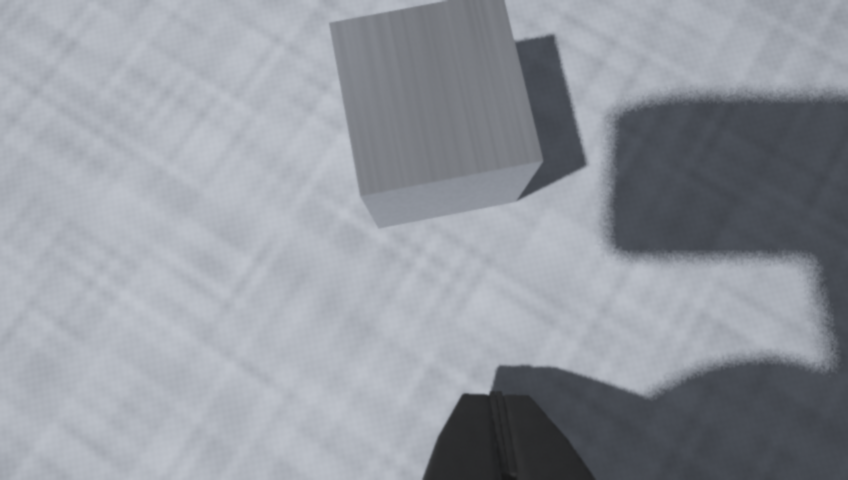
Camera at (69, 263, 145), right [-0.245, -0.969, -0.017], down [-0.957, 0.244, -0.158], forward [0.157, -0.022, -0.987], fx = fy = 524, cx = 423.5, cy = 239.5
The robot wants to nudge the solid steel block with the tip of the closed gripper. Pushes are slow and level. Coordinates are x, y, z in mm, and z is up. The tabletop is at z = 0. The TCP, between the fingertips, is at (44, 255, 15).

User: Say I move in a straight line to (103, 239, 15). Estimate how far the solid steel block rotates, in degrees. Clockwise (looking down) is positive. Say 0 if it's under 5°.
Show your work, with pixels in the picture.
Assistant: The push goes from (493, 421) to (491, 171).
In the picture, it goes mostly up.
The center of mass is at (433, 123). Projected to the push's height, it's at (433, 129).
The push's line passes right of the center of mass.
Pushing up, right of the center of mass, turns it counterclockwise.
Answer: -15
